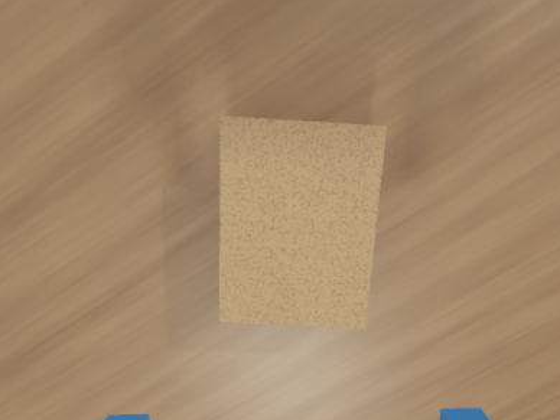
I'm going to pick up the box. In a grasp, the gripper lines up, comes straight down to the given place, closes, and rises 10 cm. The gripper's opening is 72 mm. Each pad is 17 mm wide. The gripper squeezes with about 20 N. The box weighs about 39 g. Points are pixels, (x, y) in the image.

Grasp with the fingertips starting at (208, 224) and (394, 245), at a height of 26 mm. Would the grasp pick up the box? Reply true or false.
true
